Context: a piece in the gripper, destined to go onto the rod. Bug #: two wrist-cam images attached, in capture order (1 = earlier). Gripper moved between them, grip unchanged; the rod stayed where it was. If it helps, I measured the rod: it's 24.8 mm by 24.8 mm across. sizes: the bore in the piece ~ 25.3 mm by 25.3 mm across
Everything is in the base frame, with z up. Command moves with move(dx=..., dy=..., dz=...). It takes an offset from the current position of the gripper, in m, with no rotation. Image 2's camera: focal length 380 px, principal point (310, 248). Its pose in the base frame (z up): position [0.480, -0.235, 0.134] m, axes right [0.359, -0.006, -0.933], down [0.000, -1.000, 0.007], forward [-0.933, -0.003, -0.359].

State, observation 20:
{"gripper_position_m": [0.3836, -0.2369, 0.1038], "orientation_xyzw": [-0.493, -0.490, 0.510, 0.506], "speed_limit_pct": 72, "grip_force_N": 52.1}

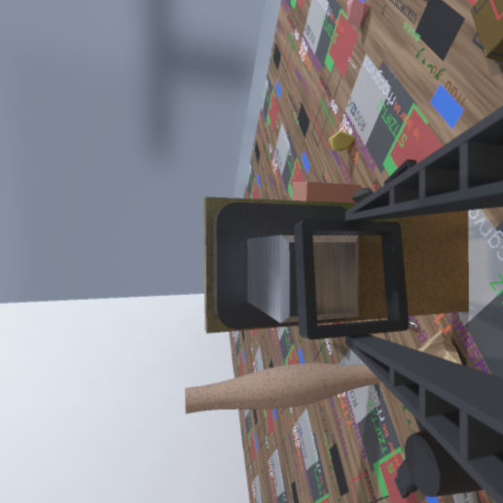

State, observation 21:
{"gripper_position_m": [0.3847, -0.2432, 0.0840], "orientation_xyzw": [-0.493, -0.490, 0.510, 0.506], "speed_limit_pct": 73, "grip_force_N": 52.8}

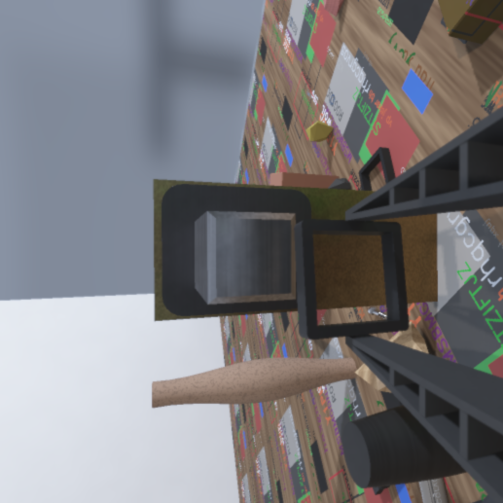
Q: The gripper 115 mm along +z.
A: move(dx=0.0000, dy=0.0000, dz=0.1150)
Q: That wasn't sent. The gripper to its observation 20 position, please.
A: move(dx=-0.0011, dy=0.0063, dz=0.0198)
